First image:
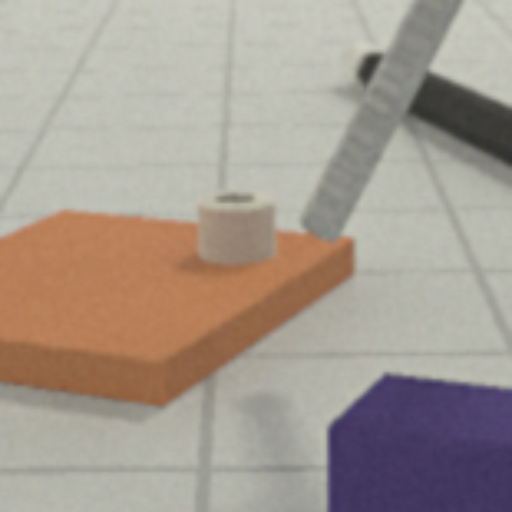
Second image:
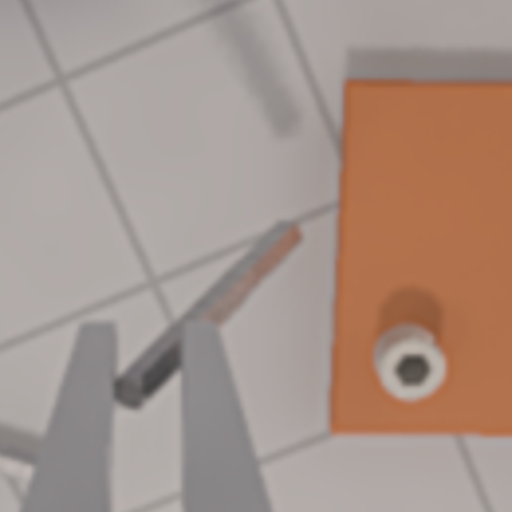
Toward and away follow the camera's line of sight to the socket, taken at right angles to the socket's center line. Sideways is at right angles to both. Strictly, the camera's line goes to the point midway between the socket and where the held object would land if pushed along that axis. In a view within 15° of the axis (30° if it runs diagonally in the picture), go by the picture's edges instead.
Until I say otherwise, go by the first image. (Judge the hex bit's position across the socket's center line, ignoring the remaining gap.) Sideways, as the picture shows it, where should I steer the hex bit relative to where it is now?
Further left
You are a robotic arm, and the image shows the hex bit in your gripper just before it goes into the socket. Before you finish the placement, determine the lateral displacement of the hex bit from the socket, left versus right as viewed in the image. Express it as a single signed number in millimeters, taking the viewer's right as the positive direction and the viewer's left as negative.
+8 mm
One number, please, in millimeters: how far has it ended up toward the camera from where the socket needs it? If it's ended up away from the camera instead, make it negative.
+25 mm
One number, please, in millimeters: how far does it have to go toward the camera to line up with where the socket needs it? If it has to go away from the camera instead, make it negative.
-25 mm
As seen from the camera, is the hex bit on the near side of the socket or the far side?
near
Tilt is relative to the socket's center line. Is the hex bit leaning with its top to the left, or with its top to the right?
Top to the right
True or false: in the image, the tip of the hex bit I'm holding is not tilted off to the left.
False
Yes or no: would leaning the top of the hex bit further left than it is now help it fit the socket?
yes
